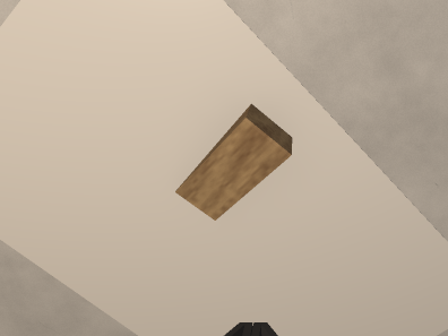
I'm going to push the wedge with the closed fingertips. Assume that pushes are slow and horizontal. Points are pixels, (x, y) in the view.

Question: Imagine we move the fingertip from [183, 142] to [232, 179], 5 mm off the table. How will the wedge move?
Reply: It slides, and turns counterclockwise by about 45° (seen from above).
